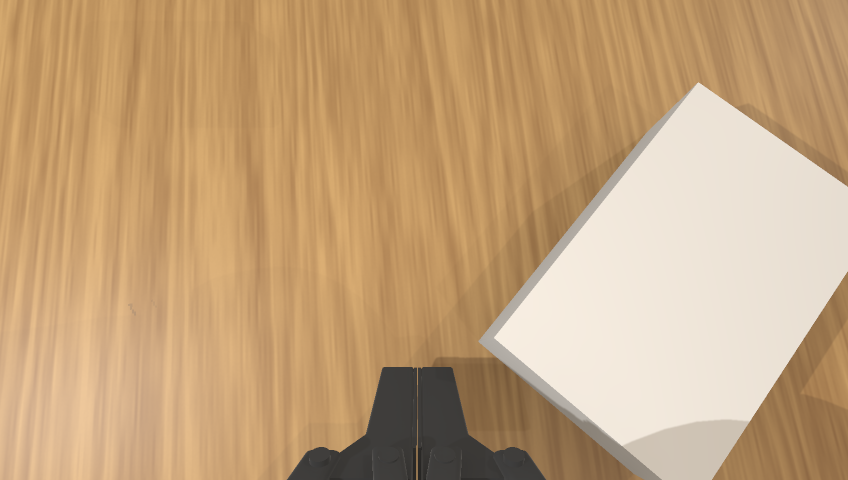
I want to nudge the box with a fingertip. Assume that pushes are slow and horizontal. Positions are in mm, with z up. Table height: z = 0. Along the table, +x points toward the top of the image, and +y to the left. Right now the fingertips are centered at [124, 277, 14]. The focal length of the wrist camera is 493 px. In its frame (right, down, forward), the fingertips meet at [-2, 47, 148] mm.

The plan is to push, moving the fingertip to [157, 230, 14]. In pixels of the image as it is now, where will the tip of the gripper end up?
[566, 287]

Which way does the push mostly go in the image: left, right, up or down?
right

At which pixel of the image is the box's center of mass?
[665, 282]

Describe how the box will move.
It slides, and turns clockwise by about 15° (seen from above).
